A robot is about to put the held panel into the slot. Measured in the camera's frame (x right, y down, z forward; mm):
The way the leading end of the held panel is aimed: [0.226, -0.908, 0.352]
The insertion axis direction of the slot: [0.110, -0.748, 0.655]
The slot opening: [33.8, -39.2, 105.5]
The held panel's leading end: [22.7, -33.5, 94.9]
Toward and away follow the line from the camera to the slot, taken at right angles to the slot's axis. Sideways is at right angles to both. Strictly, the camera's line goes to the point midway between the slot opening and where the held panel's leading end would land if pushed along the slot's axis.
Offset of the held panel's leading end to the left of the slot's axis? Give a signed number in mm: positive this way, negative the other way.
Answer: 7.9
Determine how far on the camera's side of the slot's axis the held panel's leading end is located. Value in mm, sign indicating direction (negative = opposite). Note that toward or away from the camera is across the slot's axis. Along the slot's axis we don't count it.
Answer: 7.2
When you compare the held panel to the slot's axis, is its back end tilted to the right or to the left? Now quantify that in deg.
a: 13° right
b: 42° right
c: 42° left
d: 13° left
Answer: d
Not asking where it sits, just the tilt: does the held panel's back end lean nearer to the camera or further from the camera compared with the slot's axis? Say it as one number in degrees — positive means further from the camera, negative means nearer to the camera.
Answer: 16
